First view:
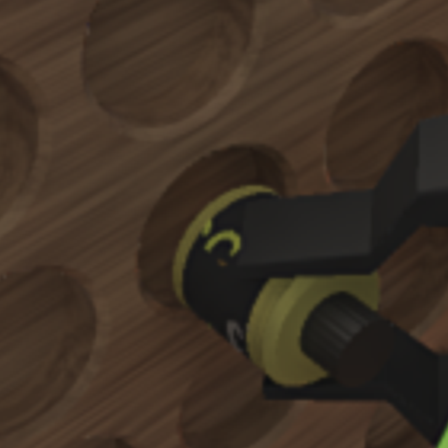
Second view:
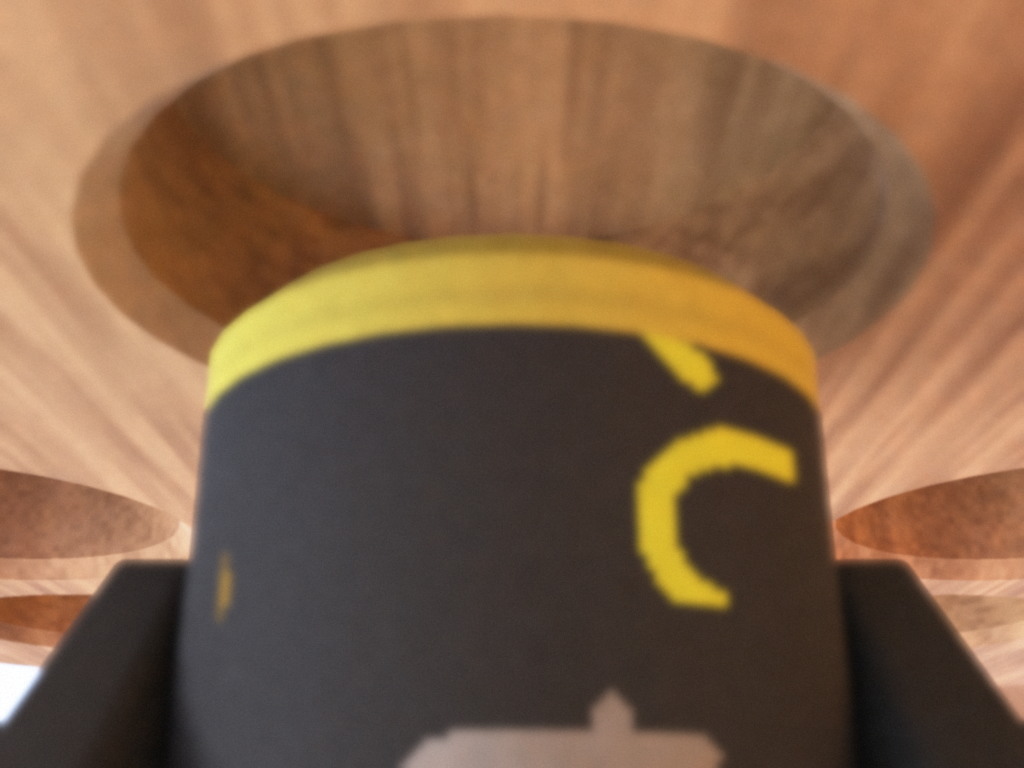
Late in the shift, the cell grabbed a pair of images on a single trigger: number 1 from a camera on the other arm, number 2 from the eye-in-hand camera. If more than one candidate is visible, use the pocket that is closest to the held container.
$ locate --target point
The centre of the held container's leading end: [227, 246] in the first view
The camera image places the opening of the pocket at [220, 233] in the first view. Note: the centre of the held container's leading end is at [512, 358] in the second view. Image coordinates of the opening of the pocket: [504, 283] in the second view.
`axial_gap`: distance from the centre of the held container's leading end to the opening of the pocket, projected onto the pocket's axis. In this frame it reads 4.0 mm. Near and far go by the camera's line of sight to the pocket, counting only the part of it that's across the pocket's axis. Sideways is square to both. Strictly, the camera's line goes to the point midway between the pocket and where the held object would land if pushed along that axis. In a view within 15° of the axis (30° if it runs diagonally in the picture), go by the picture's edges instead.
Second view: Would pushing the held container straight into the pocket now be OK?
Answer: Yes. It's lined up and straight, so push it straight in.
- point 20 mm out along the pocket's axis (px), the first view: [275, 276]
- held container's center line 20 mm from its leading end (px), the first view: [283, 289]
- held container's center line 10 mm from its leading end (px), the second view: [512, 536]
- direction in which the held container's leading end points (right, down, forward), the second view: [0.00, -0.93, 0.37]
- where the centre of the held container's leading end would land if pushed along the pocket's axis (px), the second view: [512, 293]
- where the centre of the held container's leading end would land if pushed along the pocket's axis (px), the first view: [216, 237]
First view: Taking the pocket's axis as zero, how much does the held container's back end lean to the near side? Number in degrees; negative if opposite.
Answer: 0
